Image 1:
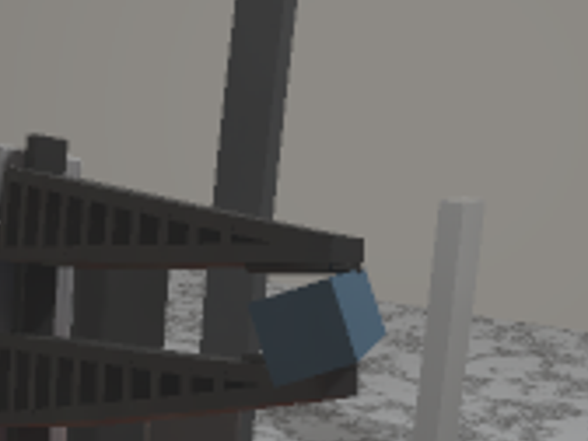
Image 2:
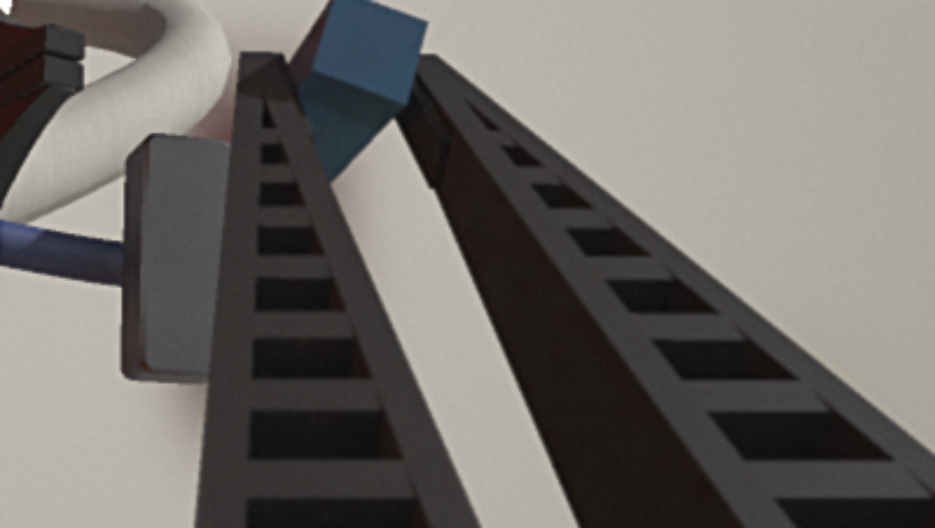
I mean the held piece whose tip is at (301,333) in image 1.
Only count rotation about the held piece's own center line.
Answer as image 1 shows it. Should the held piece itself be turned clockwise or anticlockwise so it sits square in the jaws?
Clockwise

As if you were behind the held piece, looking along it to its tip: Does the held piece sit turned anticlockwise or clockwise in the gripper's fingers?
Clockwise

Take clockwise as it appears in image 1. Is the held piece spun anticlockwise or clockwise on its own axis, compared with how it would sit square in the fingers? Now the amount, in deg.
20° anticlockwise

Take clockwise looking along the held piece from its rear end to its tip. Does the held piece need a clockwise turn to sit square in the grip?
No
